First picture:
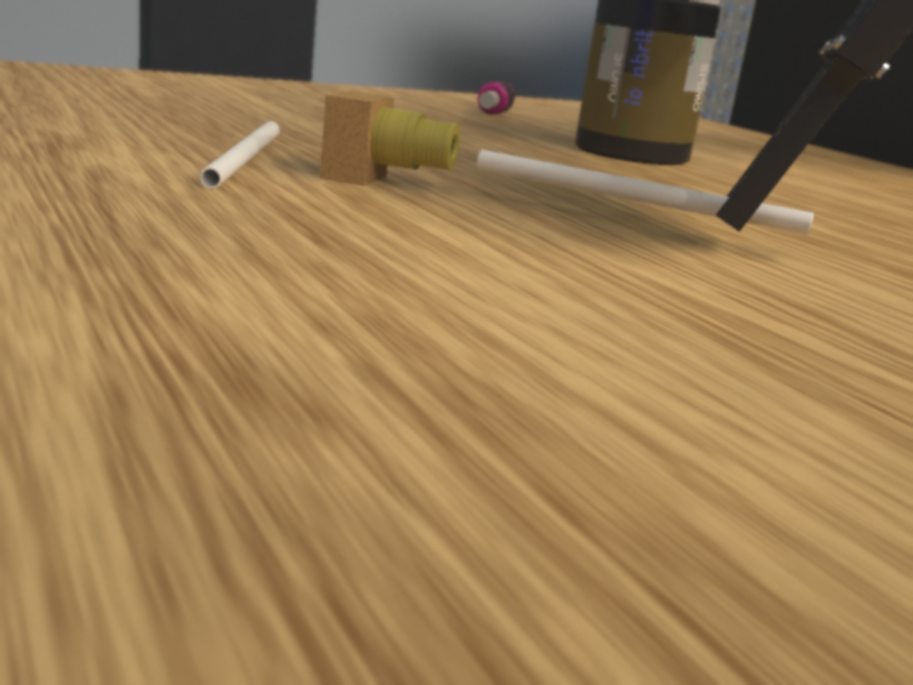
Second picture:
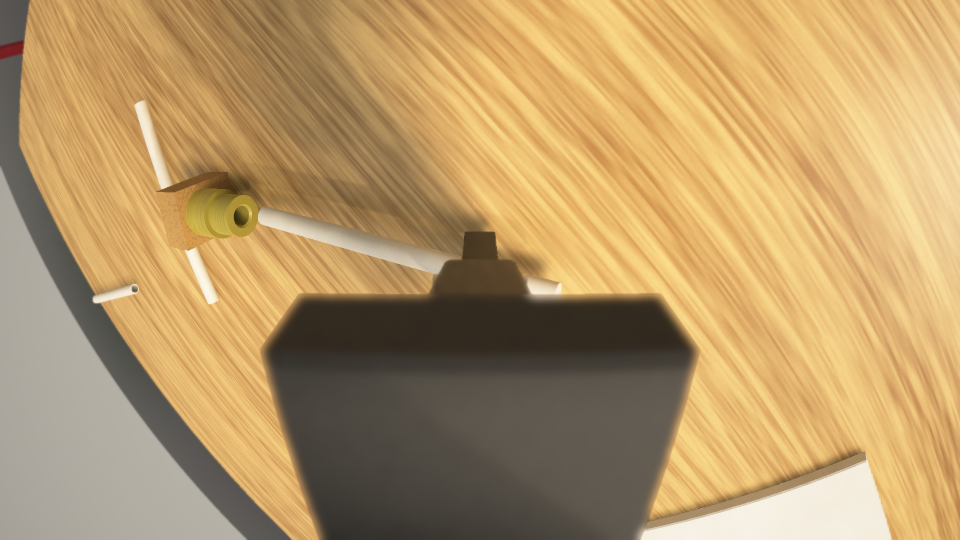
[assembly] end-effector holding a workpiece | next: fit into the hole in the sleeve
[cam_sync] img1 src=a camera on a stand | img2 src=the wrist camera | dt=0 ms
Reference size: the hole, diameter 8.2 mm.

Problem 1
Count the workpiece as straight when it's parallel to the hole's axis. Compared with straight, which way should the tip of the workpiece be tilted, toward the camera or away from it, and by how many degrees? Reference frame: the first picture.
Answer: Toward the camera, 7°
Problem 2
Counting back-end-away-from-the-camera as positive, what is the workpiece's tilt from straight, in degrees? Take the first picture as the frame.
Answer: -7 degrees
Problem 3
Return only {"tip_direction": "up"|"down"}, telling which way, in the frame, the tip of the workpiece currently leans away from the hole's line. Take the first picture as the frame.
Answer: {"tip_direction": "up"}
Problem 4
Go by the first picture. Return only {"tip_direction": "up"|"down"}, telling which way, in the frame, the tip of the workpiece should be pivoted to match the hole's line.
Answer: {"tip_direction": "down"}
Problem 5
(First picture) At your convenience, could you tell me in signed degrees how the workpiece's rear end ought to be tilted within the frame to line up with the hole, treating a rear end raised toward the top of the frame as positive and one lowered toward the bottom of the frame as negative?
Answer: +2°
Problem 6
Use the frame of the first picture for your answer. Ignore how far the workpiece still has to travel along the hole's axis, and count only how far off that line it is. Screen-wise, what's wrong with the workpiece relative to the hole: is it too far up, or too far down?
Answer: It's too far down on the screen.
